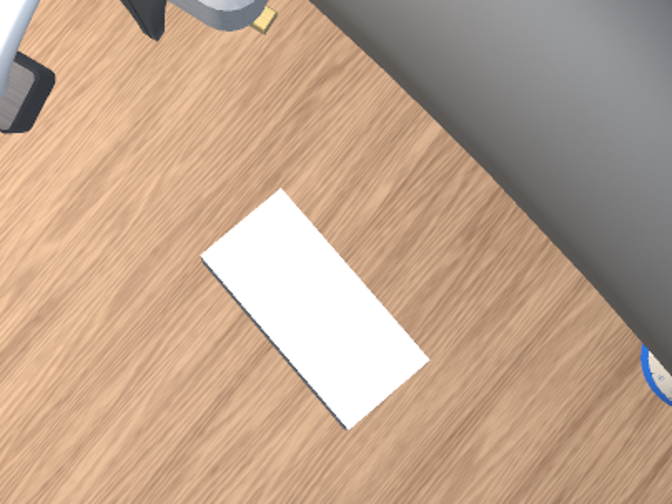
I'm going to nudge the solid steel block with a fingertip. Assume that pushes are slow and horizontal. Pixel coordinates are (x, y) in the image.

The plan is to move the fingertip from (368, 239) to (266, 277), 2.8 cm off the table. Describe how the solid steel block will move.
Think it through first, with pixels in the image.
In the image, it goes mostly left.
The center of mass is at (312, 310).
The push's line passes above the center of mass.
Pushing left, above the center of mass, turns it counterclockwise.
Answer: It slides, and turns counterclockwise by about 35° (seen from above).
